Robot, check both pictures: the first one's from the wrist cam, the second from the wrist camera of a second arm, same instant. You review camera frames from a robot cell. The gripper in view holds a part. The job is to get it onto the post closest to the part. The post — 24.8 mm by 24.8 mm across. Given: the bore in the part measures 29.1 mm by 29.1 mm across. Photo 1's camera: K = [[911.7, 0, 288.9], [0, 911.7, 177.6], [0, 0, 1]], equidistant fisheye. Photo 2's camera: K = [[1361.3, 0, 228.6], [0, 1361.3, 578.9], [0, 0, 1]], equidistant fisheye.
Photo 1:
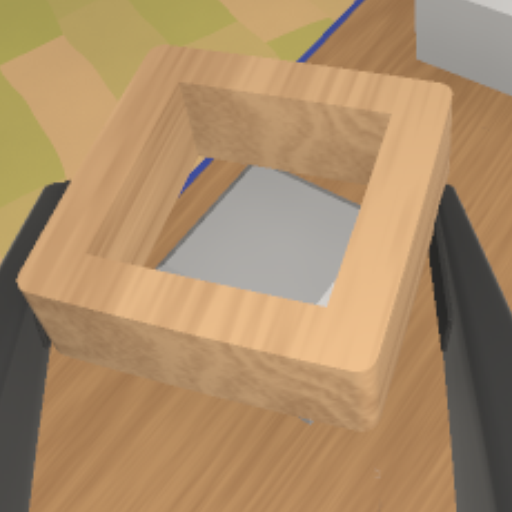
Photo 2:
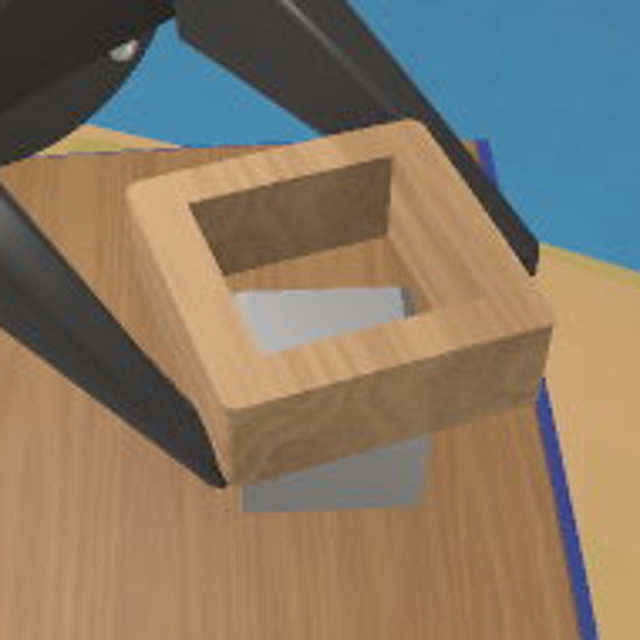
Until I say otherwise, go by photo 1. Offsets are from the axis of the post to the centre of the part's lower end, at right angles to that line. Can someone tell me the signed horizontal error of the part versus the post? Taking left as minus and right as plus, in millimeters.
-2.1 mm
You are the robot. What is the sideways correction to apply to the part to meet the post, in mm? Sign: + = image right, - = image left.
+2.1 mm
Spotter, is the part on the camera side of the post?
Yes
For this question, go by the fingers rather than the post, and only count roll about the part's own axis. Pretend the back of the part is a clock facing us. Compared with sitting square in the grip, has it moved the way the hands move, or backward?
It has moved the way the hands move, 18°.
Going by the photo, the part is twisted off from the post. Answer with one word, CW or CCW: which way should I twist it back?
CW
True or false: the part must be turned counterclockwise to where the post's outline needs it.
False
